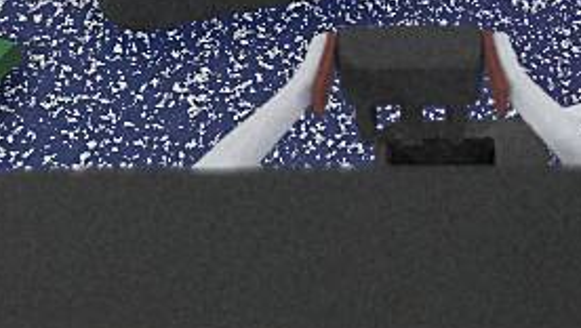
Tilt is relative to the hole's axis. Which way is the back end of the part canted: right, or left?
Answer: It's canted right.
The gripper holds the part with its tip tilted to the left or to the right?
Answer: The tip is tilted to the left.
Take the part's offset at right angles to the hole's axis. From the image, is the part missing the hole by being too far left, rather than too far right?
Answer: Yes
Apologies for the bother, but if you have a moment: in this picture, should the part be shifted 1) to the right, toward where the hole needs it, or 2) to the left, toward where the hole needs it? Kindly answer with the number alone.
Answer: 1
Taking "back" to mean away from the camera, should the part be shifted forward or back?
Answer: forward
